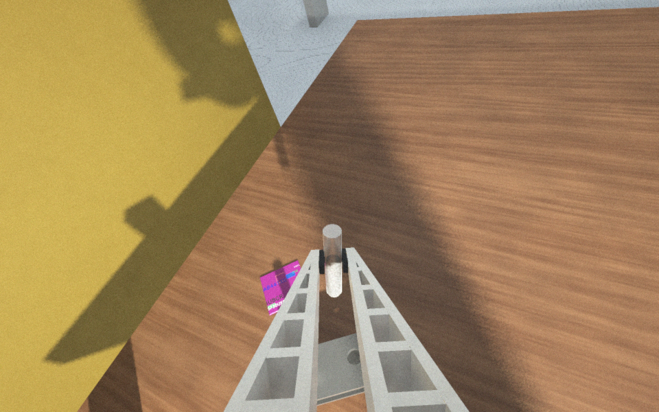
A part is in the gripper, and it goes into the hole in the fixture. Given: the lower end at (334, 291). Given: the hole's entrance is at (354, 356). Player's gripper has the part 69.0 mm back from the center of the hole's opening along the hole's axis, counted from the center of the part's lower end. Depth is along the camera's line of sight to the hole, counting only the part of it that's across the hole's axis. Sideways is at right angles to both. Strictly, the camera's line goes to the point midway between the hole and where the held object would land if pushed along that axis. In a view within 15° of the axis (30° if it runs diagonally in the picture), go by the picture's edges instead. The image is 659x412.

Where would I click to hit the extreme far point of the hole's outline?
(350, 349)
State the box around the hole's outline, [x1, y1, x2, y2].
[347, 348, 361, 364]
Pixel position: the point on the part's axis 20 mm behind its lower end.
(333, 268)
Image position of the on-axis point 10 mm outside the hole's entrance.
(352, 353)
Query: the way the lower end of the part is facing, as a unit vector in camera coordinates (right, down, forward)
[0.03, 0.74, 0.67]
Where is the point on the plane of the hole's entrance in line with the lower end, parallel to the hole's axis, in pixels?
(353, 327)
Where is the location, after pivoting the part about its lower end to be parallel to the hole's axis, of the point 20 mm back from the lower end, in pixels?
(326, 275)
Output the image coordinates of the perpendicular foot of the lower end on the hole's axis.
(334, 327)
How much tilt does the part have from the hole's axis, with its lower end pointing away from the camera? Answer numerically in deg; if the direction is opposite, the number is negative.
-4
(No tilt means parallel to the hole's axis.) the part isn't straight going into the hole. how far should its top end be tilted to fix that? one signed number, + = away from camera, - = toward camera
-4°
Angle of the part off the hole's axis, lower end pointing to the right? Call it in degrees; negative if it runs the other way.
-14
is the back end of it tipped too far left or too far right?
right
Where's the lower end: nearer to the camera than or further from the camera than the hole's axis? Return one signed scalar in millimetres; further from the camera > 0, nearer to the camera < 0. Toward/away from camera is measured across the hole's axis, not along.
17
